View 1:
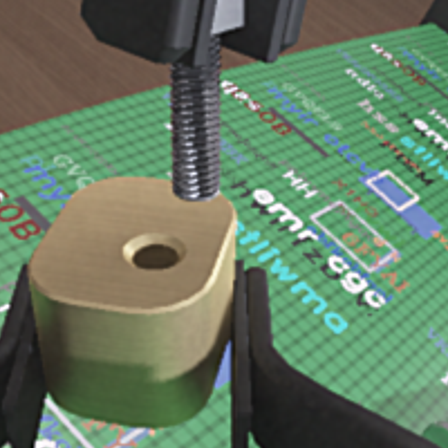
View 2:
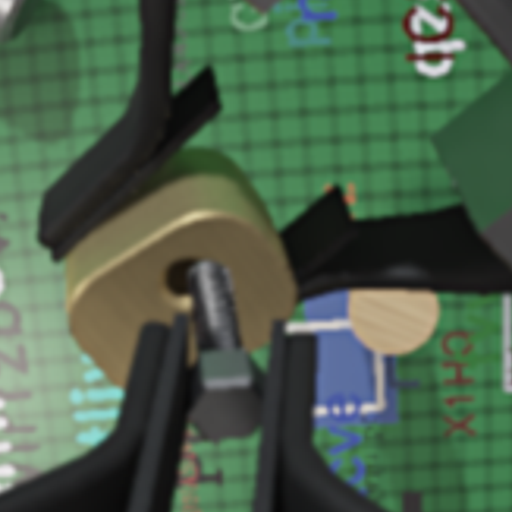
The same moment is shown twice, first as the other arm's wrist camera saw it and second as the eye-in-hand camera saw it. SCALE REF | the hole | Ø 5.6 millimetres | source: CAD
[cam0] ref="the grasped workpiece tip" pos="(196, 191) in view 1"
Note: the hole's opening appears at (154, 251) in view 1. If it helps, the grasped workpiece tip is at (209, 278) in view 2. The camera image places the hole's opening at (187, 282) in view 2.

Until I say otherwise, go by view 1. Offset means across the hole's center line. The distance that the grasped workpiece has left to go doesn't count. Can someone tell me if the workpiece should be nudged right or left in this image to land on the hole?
It should be nudged left.
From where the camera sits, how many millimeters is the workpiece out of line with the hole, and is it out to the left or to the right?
4.6 mm, to the right
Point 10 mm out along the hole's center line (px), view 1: (152, 177)
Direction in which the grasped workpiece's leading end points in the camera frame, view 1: [0.03, 0.76, 0.65]
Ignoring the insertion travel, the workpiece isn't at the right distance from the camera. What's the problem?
It's too close to the camera.
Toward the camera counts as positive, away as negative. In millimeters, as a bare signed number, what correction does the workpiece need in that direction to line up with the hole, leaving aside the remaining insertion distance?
-6.6
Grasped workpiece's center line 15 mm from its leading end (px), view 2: (221, 363)
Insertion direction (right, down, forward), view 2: [-0.15, -0.65, 0.74]
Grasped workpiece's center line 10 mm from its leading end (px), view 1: (195, 100)
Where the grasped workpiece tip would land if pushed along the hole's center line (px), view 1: (195, 285)
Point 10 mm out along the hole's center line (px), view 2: (197, 327)
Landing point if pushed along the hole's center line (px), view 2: (196, 225)
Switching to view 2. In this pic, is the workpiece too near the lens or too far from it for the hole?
Too near
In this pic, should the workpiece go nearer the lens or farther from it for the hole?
Farther
